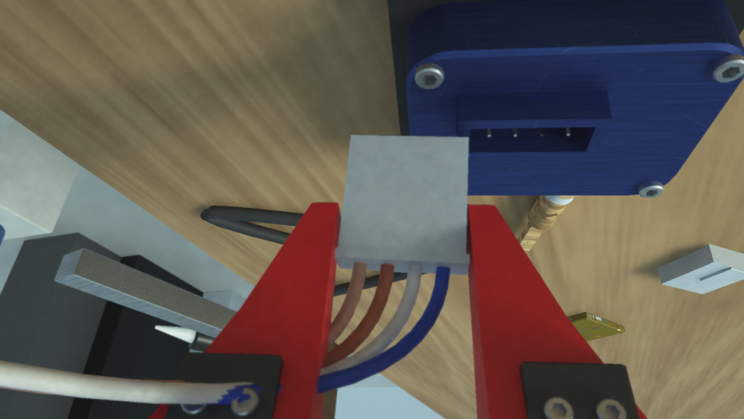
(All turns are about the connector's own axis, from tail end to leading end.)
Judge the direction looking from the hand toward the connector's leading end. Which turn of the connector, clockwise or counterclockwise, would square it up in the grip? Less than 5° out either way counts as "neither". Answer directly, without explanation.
neither
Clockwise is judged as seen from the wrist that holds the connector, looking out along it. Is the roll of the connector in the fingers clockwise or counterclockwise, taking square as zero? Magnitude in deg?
Counterclockwise, 4°
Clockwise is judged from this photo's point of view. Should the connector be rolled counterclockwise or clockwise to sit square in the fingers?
Clockwise
